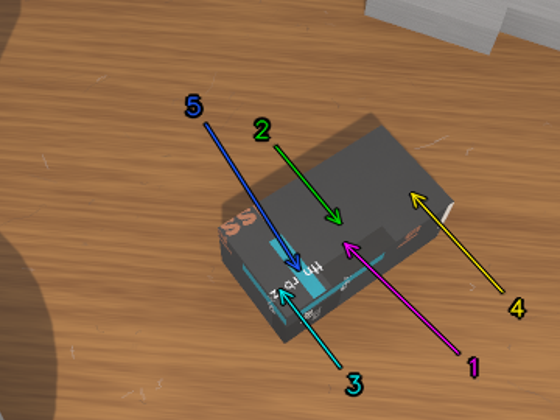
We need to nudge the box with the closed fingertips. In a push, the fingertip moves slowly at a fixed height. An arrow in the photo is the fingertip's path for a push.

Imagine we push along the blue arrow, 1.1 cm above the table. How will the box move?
It slides, and turns counterclockwise by about 35° (seen from above).
